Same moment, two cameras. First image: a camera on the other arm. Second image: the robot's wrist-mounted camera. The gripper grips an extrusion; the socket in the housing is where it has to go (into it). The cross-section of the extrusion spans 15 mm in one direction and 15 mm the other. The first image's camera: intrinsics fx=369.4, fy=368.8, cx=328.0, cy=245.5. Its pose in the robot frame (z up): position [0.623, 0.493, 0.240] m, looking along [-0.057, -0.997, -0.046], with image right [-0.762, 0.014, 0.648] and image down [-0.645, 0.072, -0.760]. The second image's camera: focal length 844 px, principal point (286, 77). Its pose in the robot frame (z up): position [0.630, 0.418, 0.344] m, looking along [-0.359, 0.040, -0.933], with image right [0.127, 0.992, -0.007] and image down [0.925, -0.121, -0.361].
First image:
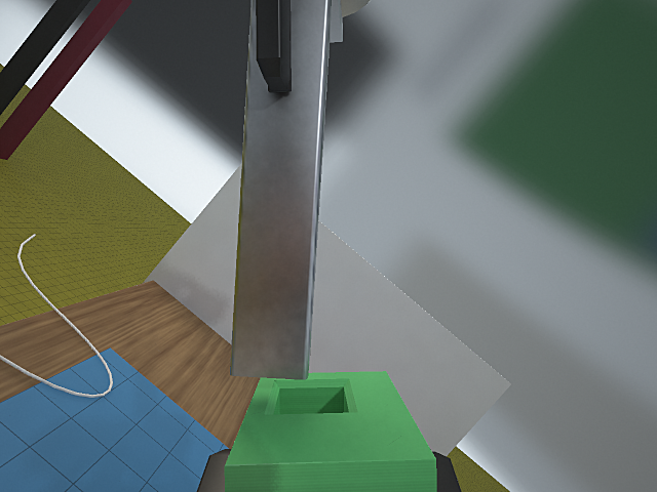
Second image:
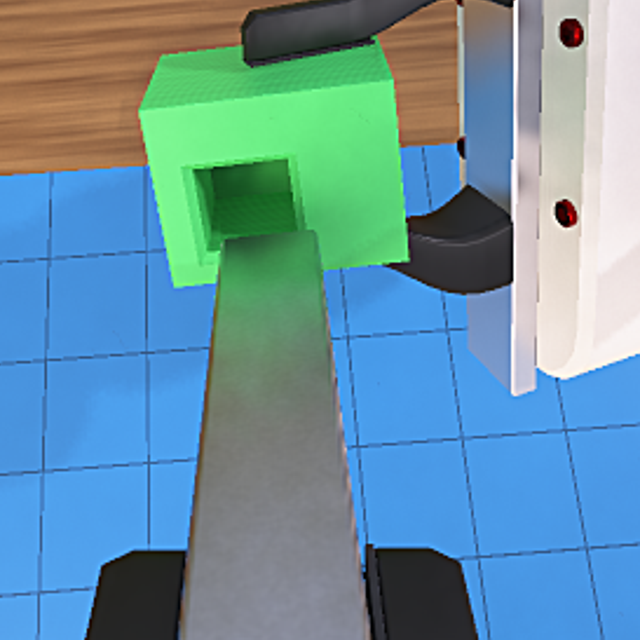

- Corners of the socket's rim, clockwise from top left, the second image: (191, 173), (287, 162), (299, 246), (206, 257)
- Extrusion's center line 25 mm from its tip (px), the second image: (275, 376)

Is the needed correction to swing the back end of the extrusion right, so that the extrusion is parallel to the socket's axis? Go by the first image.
No

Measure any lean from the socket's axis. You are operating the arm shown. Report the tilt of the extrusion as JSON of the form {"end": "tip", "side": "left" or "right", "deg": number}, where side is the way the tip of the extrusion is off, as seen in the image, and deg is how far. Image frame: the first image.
{"end": "tip", "side": "left", "deg": 4}
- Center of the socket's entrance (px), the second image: (246, 210)

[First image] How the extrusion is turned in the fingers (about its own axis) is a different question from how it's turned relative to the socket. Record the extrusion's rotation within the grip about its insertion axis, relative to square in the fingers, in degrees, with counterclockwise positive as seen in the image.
+6°

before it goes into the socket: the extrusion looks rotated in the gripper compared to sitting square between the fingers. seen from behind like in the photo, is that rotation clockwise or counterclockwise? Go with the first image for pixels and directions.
counterclockwise
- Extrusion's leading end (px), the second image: (273, 277)
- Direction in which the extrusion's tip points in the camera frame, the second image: [-0.02, -0.27, 0.96]
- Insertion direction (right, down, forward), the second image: [-0.01, -0.34, 0.94]
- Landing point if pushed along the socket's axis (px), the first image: (273, 402)

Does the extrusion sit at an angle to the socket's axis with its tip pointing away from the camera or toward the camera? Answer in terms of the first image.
Away

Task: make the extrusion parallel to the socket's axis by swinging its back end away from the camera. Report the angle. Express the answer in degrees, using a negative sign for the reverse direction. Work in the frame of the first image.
2
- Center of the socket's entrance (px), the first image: (311, 394)
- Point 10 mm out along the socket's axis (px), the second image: (243, 243)

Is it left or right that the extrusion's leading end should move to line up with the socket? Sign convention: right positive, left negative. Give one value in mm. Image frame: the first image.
8.1

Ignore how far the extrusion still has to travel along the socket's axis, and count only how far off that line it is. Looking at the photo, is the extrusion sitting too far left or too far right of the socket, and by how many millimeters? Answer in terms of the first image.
Too far left, 8.1 mm
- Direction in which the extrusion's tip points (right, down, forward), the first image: [-0.06, 1.00, 0.02]
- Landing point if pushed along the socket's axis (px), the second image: (274, 250)
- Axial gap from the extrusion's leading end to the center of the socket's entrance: 8.0 mm
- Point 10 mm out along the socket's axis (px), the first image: (311, 349)

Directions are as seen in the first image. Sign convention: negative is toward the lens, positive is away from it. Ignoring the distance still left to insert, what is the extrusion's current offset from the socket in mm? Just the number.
-3.0

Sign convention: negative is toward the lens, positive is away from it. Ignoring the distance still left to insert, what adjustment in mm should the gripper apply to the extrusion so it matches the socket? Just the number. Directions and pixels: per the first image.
3.0
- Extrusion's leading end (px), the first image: (273, 364)
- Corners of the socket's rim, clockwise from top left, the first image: (279, 382), (343, 381), (349, 409), (272, 411)

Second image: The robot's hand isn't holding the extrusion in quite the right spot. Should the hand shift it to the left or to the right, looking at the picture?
It should shift it to the left.

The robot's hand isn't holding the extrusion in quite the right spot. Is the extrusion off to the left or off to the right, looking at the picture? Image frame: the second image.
It's off to the right.

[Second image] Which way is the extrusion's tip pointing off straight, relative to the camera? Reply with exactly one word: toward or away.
away

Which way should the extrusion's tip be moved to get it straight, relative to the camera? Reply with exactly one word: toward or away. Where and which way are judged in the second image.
toward
